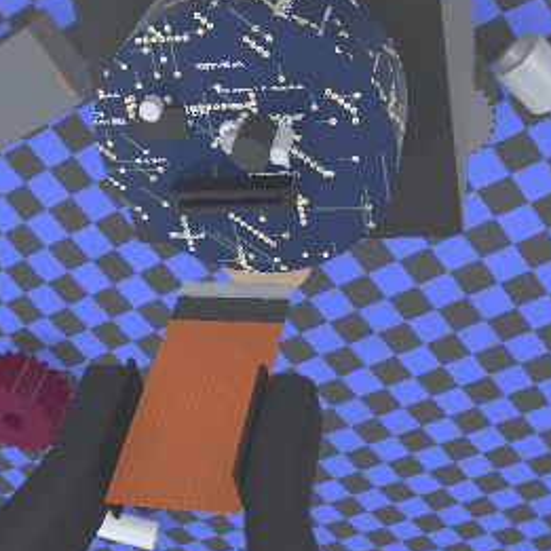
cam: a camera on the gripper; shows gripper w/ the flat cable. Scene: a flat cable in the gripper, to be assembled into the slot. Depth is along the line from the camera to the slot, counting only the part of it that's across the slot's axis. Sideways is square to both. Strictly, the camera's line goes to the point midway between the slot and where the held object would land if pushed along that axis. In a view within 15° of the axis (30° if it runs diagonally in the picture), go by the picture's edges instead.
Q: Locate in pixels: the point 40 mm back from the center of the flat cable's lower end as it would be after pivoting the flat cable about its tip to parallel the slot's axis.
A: x=184, y=458
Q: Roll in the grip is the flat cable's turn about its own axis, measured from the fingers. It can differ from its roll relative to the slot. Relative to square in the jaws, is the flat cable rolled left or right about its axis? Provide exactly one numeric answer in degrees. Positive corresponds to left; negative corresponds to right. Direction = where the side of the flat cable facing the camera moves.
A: 0
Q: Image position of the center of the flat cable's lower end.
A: x=238, y=284
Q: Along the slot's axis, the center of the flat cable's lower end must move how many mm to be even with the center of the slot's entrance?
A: 22.6 mm
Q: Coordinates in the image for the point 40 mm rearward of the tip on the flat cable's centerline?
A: x=184, y=458
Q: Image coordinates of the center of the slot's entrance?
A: x=230, y=202
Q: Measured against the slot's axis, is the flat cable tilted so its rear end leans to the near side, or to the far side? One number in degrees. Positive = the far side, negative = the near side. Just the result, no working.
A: 0
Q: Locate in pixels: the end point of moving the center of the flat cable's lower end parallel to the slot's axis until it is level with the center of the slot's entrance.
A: x=262, y=208
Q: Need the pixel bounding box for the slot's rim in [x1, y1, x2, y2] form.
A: [179, 197, 283, 206]
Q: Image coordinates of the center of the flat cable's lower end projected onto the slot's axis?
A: x=202, y=277
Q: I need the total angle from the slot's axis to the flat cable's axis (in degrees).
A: 0°
